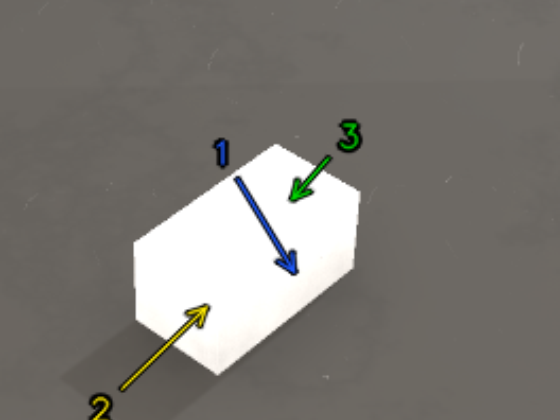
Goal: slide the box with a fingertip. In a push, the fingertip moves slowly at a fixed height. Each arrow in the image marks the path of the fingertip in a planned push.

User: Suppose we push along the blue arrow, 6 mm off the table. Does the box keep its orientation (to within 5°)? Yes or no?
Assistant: No

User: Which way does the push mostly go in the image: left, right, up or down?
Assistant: down

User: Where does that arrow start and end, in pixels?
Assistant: From [237, 178] to [293, 271]
